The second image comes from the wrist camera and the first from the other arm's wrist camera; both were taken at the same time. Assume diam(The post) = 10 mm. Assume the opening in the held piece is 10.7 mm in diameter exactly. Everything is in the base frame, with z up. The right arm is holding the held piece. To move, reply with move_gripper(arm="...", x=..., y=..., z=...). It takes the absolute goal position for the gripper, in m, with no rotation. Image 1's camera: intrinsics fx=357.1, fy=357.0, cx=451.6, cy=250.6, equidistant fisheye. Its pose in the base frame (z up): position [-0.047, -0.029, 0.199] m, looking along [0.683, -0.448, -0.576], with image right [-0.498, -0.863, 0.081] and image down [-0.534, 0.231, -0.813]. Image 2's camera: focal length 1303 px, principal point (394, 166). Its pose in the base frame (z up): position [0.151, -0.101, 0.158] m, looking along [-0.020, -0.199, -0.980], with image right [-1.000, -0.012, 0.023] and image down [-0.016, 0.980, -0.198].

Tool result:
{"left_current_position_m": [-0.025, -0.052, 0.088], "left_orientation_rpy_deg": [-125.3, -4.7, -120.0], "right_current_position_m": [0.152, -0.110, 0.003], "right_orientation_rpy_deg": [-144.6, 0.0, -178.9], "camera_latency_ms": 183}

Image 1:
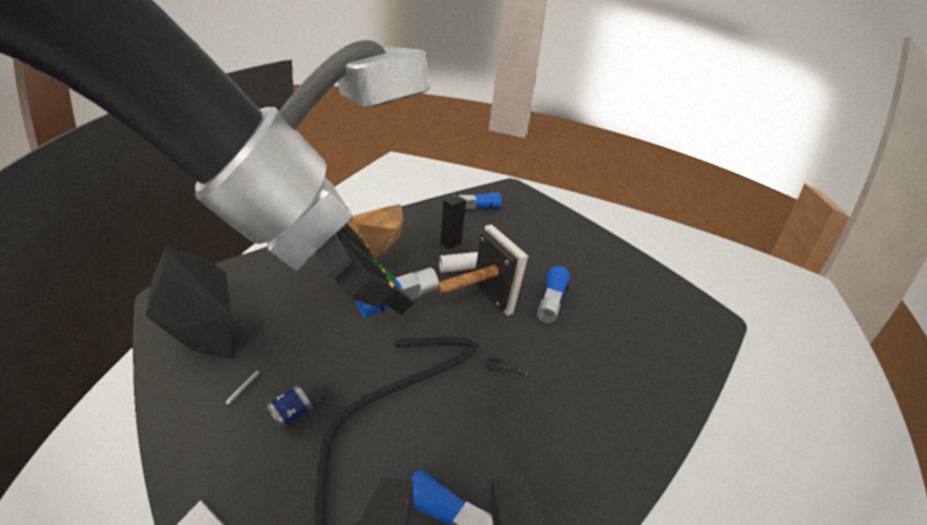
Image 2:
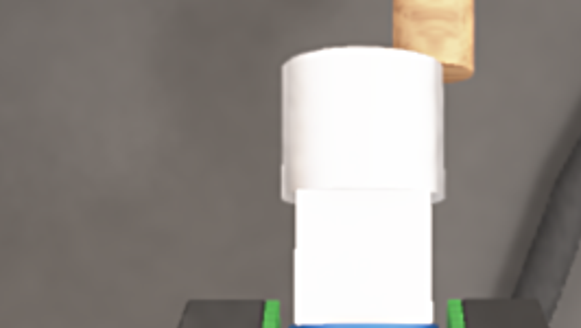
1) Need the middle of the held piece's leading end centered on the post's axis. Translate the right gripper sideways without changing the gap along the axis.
move_gripper(arm="right", x=0.143, y=-0.110, z=-0.001)
